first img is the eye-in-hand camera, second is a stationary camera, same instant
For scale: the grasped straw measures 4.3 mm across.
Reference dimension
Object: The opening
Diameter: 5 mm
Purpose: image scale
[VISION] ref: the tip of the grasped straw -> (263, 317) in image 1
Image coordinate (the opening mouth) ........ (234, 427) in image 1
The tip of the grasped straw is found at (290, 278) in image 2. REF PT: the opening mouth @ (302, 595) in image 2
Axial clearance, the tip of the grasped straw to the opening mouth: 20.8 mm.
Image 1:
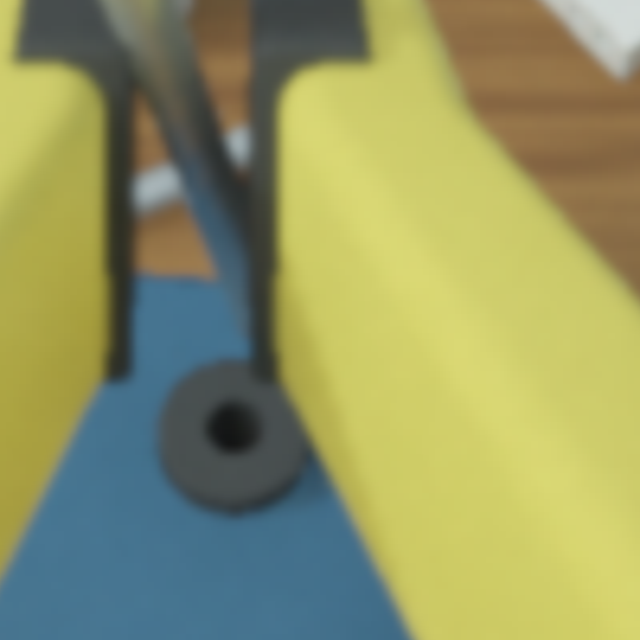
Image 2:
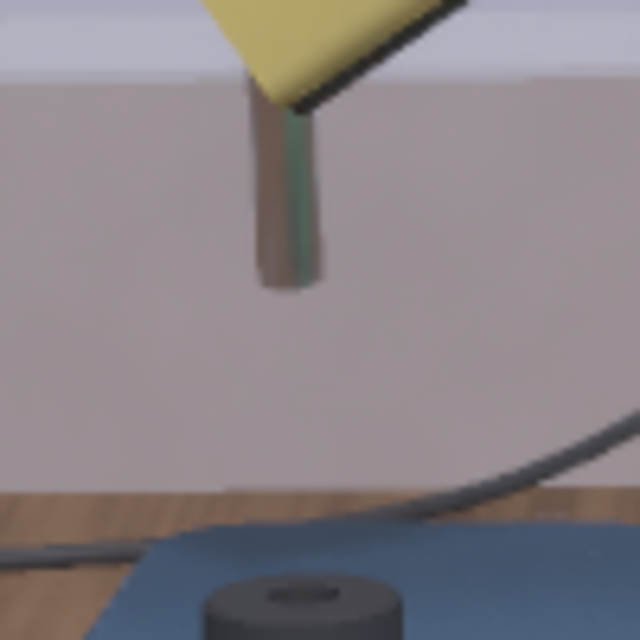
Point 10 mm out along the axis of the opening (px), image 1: (236, 381)
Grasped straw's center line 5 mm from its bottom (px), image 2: (287, 207)
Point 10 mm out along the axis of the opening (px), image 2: (301, 445)
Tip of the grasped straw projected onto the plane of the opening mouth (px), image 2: (292, 588)
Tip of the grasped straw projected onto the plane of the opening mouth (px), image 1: (257, 418)
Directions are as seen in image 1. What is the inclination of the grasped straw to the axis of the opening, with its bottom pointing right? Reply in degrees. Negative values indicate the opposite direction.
11
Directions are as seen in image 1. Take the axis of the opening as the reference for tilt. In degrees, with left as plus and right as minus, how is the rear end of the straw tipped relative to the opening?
+11°
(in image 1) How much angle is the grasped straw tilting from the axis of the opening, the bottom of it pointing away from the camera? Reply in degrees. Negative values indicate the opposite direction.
-1
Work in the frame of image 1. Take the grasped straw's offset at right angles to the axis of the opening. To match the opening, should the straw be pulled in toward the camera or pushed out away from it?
Pulled in
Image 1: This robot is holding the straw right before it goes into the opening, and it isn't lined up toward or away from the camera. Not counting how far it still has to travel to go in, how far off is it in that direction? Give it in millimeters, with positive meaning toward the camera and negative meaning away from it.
-0.9 mm
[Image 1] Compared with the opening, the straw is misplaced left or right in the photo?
Right
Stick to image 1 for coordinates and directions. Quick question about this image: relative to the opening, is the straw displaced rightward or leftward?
It's displaced rightward.
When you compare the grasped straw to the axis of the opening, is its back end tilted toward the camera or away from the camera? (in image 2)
Toward
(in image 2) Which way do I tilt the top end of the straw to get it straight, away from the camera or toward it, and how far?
Away from the camera, 11 degrees
